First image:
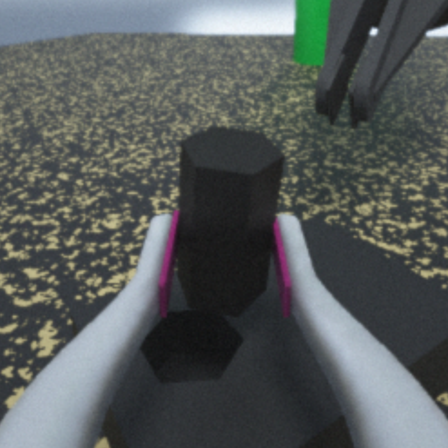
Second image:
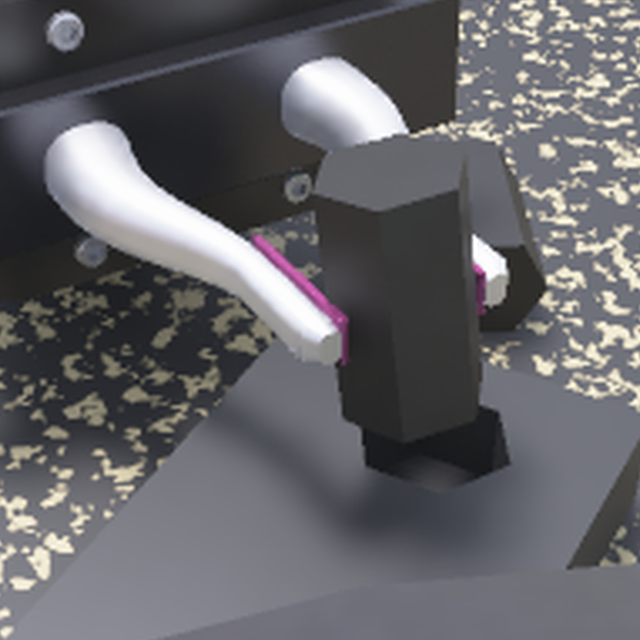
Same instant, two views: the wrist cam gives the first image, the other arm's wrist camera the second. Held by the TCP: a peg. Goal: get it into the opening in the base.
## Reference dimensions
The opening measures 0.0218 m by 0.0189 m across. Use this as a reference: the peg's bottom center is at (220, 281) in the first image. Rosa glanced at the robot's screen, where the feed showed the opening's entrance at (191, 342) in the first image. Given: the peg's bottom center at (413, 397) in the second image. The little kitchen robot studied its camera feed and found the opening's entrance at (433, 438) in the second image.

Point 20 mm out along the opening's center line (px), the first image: (186, 257)
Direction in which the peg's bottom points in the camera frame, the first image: [-0.07, 0.91, 0.40]
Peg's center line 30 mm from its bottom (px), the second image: (390, 180)
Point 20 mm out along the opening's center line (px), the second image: (445, 314)
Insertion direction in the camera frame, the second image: [-0.03, 0.75, 0.66]
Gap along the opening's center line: 11.8 mm
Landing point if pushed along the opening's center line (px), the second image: (407, 469)
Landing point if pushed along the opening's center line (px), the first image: (222, 328)
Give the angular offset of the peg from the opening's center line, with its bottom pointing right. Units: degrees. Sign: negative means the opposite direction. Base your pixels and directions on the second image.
9
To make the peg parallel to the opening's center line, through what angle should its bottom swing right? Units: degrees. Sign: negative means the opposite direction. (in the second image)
-9
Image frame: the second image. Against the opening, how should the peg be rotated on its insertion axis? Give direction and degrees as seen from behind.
Anticlockwise 12°
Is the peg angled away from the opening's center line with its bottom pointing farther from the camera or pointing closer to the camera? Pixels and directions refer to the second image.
Closer
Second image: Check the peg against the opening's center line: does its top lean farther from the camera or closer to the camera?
Farther
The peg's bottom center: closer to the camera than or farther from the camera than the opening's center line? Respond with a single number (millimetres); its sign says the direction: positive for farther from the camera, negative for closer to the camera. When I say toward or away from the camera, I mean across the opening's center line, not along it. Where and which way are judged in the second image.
-6.6
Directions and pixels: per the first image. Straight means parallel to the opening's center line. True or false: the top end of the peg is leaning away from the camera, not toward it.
False
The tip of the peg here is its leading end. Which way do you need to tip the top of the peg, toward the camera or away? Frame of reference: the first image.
away
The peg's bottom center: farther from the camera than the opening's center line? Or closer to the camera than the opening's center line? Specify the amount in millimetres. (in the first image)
Farther, 3.1 mm
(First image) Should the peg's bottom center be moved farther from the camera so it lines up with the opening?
No
